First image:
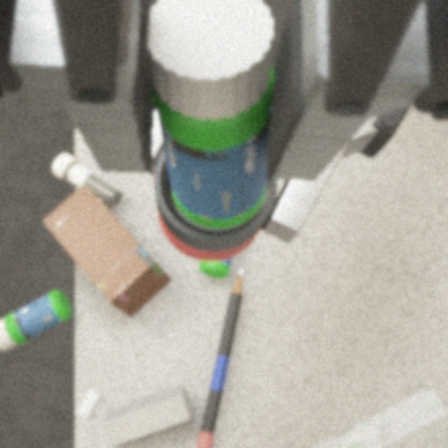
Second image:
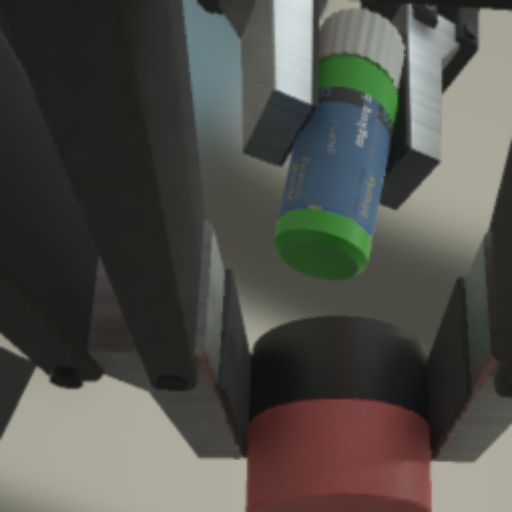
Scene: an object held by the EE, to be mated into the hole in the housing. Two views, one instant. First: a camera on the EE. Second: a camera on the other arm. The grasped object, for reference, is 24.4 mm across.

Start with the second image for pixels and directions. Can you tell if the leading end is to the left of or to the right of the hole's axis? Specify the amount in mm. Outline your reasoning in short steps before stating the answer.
Leading end at (319, 261), hole at (339, 359)
Gap along the axis ≈ 32.0 mm
Pushed straight in, it lands at (317, 378)
Its miss has a component of 21.6 px left
Scale that way ≈ 4.26 px/mm
Offset = 21.6 / 4.26 = 5.1 mm
Answer: 5.1 mm left

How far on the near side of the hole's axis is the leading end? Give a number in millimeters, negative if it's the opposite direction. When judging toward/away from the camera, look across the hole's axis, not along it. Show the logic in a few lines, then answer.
The second image: leading end at (319, 261), hole at (339, 359)
The first image: leading end at (219, 189), hole at (216, 180)
Let g be the gap along the axis, d the offset away from the second image's camera, and s the offset to the right in the second image
s ≈ -5.1 mm
In the second image it looks 24.2 mm out along the axis: 0.91 g - 0.42 d - 0.01 s = 24.2
In the first image it looks -2.1 mm out along the axis: 0.3 g - 0.91 d + 0.29 s = -2.1
Solving: g = 31.7 mm, d = 11.1 mm
Answer: -11.1

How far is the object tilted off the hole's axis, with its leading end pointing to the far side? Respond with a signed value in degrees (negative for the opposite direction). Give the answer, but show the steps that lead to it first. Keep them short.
Leading end at (319, 261)
50 mm back along its center line: (354, 82)
If it were straight, that would be at (321, 99)
The difference has a component of 22.5 px to the near side
At about 3.14 px/mm, that's 22.5 / 3.14 = 7.2 mm
Its back end leans asin(7.2 / 50) = 8° that way, so its leading end points to the far side
Answer: +8

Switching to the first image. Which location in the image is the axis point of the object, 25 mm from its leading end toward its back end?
(216, 137)

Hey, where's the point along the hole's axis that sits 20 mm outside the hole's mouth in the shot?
(219, 160)

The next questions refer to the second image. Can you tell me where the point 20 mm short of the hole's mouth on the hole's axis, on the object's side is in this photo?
(339, 279)

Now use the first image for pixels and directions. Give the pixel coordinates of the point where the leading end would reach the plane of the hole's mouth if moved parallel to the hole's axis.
(213, 218)
